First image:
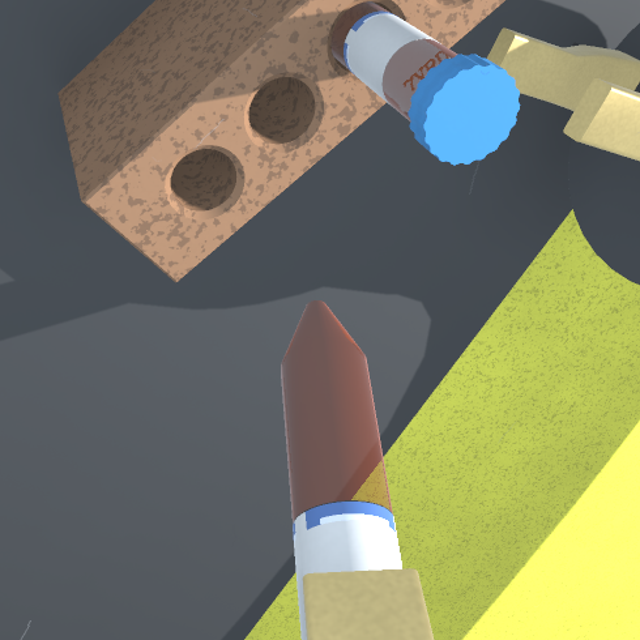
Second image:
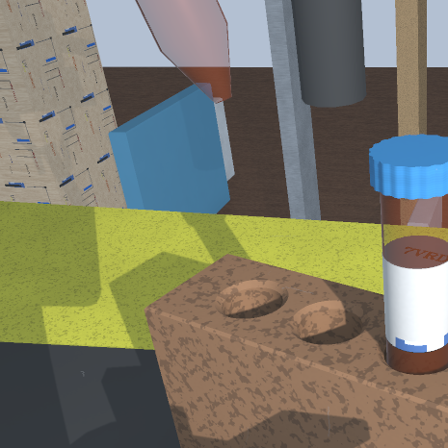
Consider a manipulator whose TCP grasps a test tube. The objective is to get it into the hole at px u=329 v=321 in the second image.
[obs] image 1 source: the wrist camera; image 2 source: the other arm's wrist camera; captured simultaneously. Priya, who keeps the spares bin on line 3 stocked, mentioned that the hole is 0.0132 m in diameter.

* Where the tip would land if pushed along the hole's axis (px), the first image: (239, 180)
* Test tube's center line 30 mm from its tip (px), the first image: (339, 493)
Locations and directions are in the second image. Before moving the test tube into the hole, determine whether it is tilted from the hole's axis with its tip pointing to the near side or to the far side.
Near side
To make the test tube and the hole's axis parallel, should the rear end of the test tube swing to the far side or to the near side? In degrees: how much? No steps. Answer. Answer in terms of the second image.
Near side, 10°
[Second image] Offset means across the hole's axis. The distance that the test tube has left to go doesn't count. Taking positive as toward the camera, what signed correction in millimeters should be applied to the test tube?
+6 mm
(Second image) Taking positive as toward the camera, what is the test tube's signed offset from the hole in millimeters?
-6 mm
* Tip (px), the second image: (223, 100)
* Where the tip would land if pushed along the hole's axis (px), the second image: (258, 314)
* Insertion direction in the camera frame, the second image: [0.06, 0.85, 0.52]
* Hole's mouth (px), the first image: (284, 113)
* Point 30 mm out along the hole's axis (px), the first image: (343, 182)
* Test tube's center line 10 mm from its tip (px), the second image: (196, 42)
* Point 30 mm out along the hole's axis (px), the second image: (316, 180)
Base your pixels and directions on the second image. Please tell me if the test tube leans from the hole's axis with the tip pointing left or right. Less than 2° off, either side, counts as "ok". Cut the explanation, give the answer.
Right
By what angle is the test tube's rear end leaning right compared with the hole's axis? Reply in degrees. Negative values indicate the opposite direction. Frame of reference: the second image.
-17
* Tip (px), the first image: (316, 306)
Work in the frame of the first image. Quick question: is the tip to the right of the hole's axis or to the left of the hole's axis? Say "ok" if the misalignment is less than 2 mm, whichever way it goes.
Left
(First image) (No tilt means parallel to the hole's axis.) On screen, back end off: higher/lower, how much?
Lower, 15°
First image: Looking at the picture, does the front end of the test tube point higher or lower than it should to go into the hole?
higher
